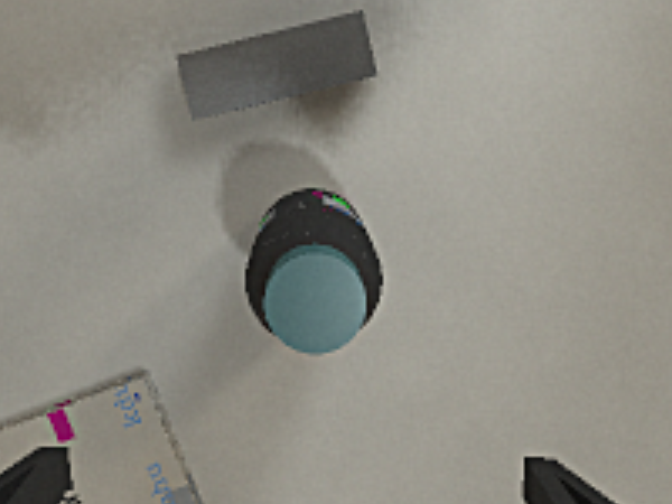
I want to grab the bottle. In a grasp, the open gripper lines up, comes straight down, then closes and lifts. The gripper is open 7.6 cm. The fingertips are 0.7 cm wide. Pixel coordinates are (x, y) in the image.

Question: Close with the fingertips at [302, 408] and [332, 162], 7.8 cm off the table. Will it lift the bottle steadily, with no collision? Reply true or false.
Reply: true
